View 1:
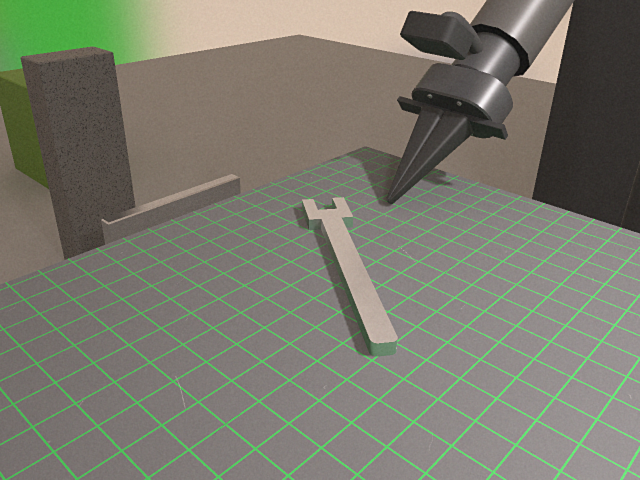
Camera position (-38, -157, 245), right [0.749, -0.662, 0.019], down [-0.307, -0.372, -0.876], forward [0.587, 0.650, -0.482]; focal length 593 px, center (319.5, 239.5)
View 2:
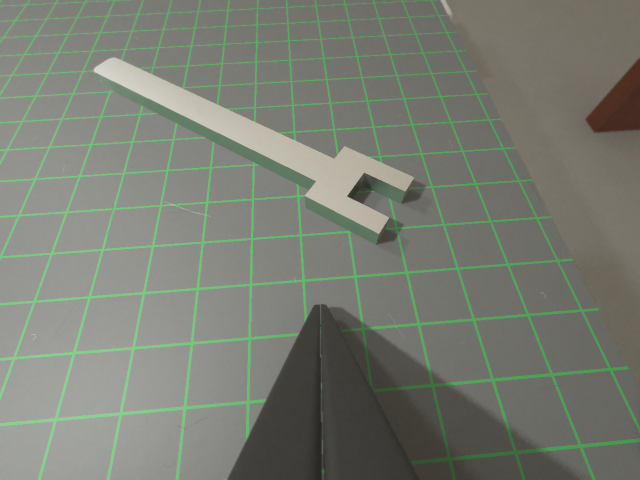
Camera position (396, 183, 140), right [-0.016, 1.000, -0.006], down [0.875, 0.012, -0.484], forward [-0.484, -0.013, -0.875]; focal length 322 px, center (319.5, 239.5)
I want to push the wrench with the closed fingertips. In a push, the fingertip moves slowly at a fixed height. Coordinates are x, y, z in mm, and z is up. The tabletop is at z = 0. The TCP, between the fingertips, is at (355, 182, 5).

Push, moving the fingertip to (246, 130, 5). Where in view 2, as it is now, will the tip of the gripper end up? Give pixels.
(235, 129)

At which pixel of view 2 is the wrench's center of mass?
(242, 136)

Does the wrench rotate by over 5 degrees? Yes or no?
No
